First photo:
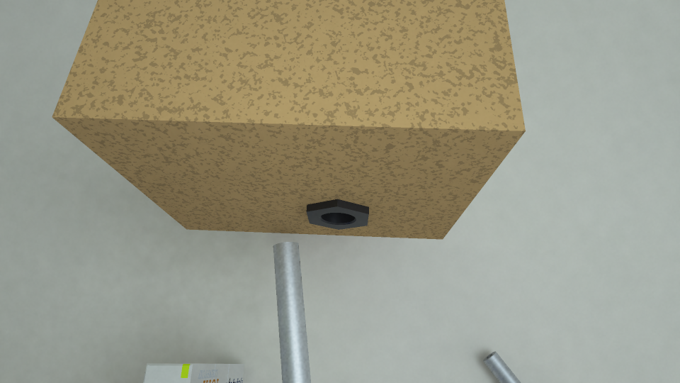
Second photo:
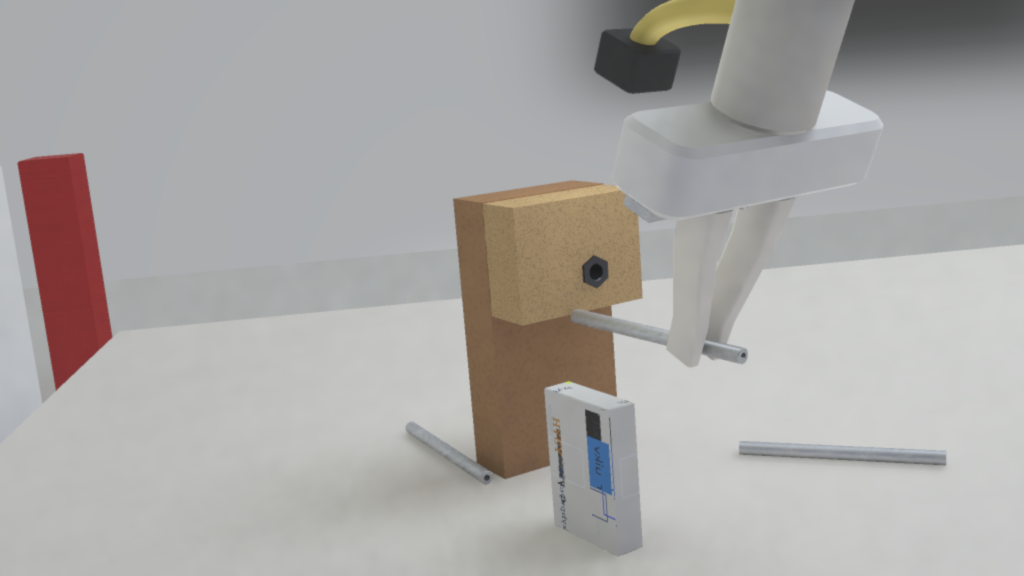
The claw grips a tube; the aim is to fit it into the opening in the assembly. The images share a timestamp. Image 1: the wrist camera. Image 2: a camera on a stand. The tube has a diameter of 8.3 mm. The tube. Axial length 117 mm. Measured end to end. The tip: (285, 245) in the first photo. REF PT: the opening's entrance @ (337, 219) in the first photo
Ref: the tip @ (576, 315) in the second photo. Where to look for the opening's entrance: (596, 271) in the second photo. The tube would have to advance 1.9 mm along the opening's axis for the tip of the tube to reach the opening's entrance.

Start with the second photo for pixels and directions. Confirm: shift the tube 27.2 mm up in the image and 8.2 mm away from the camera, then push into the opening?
No. Swing the tube's back end 10° toward the camera, pivoting on its tip. Then make that move, and guide it straight in.
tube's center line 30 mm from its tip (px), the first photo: (293, 342)
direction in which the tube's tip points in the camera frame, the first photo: [-0.12, -0.93, 0.35]
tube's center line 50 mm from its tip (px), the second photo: (641, 331)
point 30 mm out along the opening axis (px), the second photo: (628, 278)
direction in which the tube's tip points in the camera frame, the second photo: [-0.66, -0.15, 0.73]
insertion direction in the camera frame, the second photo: [-0.52, -0.14, 0.84]
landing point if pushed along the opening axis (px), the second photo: (574, 315)
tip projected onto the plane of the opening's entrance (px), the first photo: (286, 239)

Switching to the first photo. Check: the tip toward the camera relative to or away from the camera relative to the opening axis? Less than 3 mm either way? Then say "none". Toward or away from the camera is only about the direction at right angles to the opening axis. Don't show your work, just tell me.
away

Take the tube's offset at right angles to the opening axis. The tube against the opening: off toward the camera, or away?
away

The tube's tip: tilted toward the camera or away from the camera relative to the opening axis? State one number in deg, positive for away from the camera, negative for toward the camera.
-2
